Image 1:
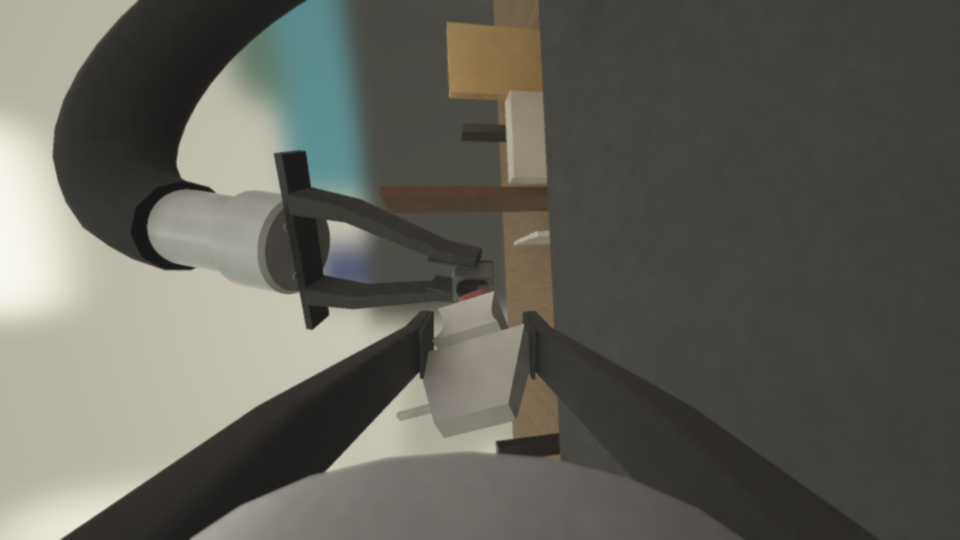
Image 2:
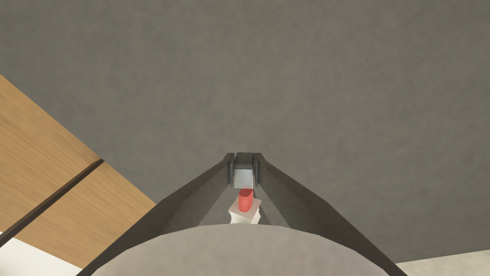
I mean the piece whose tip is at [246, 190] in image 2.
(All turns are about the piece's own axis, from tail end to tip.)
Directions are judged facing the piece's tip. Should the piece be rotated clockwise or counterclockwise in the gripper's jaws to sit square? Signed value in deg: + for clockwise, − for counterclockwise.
-20

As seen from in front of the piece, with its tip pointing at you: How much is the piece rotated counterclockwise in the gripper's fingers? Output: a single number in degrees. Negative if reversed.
-20

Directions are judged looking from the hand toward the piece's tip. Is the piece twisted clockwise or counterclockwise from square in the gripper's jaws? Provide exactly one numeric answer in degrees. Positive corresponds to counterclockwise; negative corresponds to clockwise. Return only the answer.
+20

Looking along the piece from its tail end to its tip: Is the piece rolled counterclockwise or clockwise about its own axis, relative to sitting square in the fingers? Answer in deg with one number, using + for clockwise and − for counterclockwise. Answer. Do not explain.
-20
